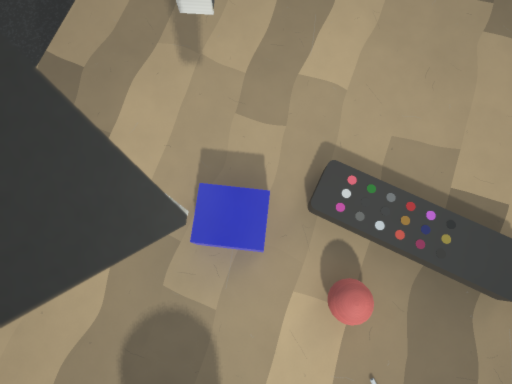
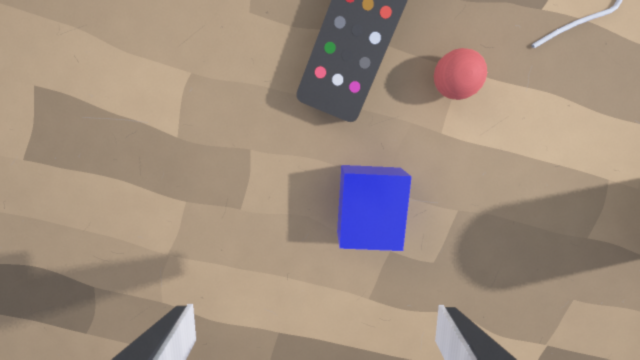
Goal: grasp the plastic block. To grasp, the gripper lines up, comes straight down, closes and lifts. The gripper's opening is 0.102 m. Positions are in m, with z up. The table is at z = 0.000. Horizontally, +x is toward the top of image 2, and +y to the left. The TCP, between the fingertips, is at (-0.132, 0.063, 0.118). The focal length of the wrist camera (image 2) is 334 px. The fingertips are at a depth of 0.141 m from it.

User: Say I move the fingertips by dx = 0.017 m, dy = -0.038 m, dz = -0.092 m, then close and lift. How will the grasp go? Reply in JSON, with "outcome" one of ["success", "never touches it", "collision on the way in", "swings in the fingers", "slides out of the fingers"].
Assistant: {"outcome": "success"}
